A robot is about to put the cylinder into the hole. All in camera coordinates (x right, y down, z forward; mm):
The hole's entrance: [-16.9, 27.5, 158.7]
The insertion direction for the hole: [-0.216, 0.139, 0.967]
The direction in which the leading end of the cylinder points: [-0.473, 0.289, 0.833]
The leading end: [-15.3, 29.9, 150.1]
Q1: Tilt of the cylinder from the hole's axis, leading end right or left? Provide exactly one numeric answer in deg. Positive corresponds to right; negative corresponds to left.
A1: -16

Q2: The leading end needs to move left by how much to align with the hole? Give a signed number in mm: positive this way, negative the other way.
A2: 0

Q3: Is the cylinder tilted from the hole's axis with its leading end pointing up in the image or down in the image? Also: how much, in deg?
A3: down, 10 deg

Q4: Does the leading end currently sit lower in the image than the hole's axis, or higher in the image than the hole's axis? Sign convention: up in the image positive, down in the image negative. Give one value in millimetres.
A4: -4
